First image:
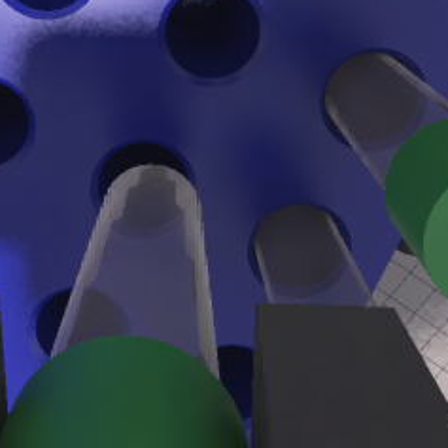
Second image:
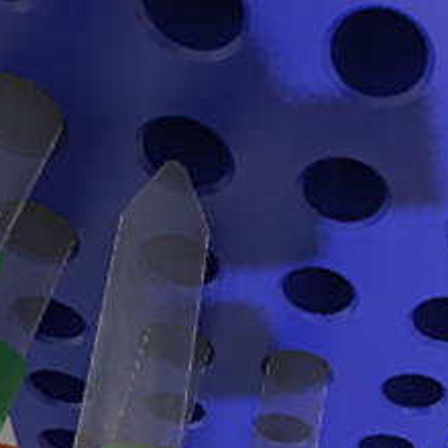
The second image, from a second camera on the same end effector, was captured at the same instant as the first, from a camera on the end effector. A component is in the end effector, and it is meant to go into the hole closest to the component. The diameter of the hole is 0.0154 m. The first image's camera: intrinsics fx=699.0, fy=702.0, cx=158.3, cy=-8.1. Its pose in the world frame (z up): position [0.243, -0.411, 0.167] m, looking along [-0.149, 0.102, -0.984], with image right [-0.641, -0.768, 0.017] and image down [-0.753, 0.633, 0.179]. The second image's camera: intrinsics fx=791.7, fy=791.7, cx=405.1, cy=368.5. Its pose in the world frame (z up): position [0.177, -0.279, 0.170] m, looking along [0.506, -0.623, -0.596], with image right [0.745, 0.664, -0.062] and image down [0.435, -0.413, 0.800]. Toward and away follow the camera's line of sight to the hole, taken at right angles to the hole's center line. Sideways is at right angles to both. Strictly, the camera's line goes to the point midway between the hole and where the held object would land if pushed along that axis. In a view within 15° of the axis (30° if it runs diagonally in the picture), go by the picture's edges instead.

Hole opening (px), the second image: (184, 157)
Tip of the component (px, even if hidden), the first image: (154, 188)
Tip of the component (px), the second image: (175, 168)
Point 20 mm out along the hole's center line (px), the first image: (142, 255)
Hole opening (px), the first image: (143, 189)
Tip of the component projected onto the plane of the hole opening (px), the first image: (154, 184)
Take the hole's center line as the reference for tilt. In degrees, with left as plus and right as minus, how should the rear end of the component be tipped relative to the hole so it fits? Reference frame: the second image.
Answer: +8°
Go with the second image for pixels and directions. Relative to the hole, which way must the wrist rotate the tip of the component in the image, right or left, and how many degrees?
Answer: Right, 8 degrees
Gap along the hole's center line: 1.5 mm
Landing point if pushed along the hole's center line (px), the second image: (177, 162)
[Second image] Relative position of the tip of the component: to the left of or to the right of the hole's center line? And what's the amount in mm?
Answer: Left, 0.9 mm
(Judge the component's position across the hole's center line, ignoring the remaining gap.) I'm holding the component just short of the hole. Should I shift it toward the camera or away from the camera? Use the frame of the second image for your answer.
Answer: I should shift it toward the camera.
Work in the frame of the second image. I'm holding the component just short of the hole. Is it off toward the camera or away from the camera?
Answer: It's off away from the camera.
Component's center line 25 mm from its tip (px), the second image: (155, 285)
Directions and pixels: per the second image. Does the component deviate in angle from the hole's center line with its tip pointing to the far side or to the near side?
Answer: Near side
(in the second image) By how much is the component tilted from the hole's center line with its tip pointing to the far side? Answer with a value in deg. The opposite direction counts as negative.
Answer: -6
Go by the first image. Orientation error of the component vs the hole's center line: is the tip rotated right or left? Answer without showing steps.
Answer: Right
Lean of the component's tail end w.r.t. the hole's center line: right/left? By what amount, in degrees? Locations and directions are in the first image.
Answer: Left, 2°
